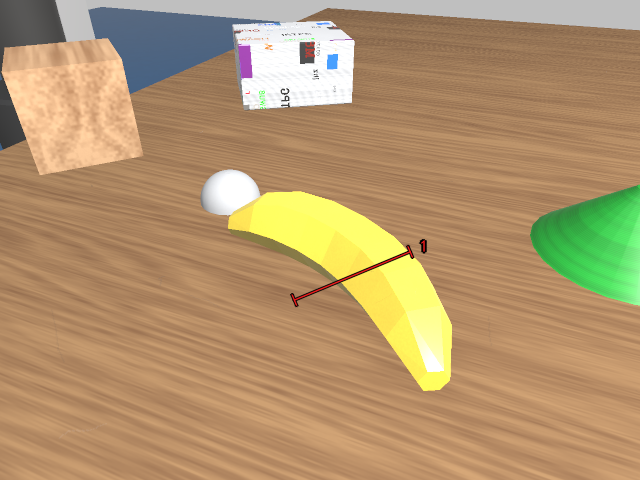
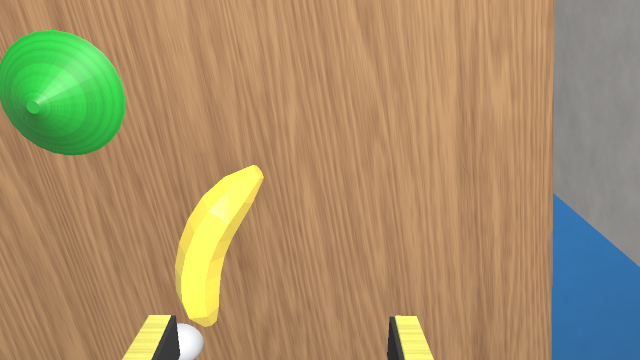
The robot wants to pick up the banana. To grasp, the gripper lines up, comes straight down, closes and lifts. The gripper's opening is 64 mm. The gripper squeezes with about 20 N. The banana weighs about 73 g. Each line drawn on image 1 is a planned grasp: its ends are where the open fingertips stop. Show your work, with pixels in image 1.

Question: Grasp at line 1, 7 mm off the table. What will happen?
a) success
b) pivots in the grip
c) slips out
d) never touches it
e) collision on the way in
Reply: Open fingertips: (294, 300) and (410, 251)
Way in: clear.
The fingers overlap it by 22 mm from their tips.
Width at the pads: 34 mm
Once gripped, the pads press on it head-on.
Weight: about 73 g
Center of mass: (341, 256), 6 mm horizontally from the middle of where it's gripped
The pads can hold that.
Answer: a
